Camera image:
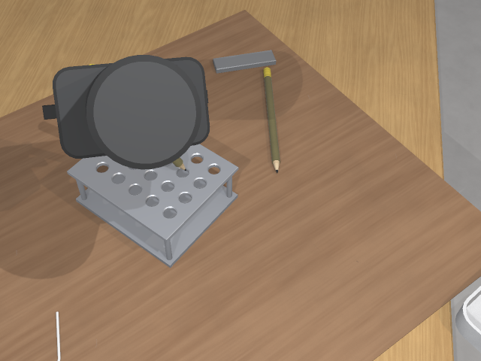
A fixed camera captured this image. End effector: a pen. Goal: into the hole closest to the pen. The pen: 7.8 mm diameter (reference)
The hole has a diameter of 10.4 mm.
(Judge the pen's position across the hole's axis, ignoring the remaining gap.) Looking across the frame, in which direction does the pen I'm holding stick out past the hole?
To the right.

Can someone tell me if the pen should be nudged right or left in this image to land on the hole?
It should be nudged left.

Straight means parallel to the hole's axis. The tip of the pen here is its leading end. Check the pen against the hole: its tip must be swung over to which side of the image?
Left
